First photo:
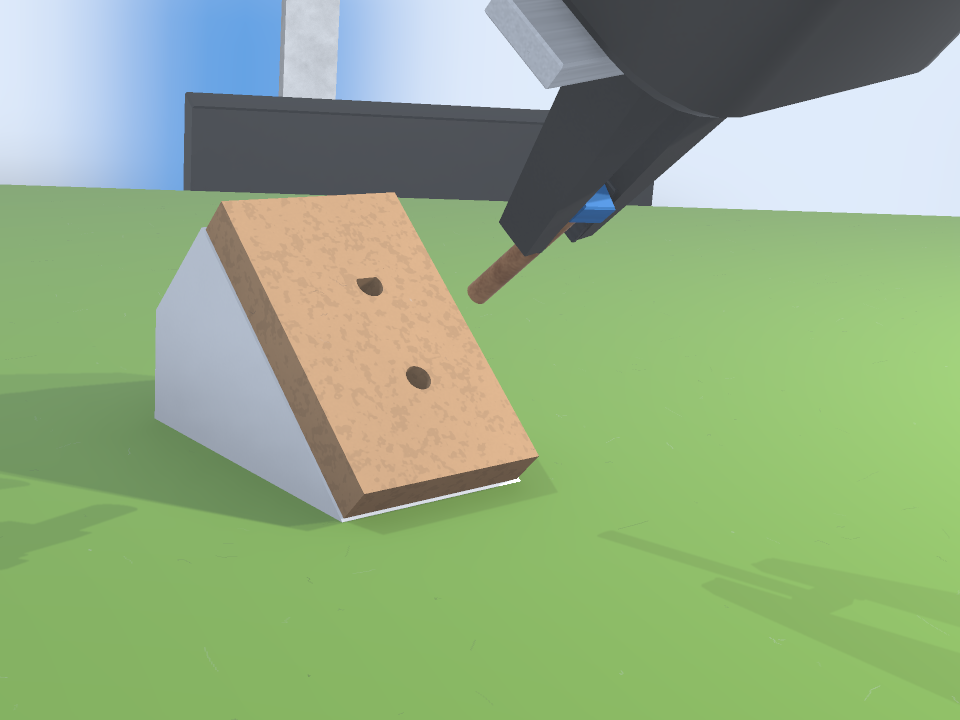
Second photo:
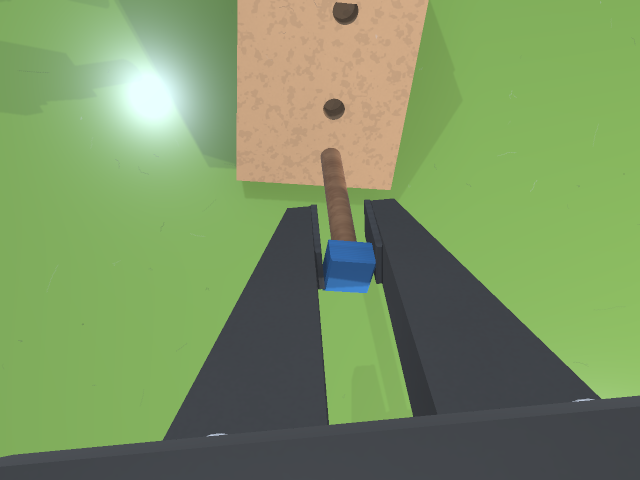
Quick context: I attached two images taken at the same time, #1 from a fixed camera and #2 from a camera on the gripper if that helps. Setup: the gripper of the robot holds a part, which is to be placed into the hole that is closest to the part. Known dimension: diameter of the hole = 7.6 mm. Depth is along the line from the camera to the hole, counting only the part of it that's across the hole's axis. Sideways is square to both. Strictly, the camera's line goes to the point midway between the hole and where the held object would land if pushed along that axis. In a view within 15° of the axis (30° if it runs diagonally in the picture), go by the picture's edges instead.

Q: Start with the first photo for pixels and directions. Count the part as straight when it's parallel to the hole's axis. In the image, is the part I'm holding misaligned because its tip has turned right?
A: No
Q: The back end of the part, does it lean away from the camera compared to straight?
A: No
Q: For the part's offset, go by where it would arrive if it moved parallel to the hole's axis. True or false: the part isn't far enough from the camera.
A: True
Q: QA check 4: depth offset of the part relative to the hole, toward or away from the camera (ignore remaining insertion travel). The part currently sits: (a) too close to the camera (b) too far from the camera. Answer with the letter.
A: a
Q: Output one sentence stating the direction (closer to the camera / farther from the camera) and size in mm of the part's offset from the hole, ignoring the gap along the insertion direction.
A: The part is 3.6 mm closer to the camera.
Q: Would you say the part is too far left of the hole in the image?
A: Yes
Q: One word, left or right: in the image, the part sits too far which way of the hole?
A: left
